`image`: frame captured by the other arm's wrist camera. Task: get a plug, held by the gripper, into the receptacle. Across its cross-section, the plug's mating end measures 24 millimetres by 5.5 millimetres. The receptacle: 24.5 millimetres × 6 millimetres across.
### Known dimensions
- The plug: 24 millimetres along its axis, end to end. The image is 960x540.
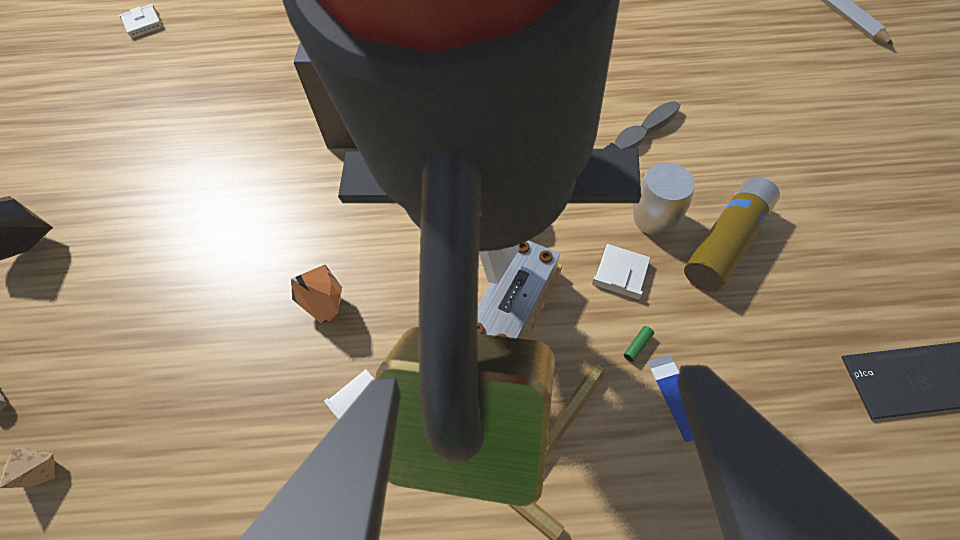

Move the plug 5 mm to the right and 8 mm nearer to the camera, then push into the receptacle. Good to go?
No. Swing the plug's top 12° to the right and 13° nearer to the camera, pivoting on its bottom. Then make that move, and slide it straight in.
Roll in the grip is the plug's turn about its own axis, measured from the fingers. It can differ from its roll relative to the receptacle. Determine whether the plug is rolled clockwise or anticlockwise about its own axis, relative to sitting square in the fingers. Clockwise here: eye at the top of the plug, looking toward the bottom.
clockwise
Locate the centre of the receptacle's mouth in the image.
(514, 290)
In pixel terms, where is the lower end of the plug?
(504, 265)
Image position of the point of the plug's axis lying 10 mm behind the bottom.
(499, 250)
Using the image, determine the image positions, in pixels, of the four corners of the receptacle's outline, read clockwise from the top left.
(519, 268), (530, 273), (508, 313), (497, 308)
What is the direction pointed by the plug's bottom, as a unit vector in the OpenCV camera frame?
[0.23, 0.68, 0.70]
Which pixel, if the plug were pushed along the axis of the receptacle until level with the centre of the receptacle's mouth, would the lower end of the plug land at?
(503, 276)
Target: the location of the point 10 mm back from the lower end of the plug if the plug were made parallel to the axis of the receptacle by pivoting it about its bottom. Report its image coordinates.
(504, 254)
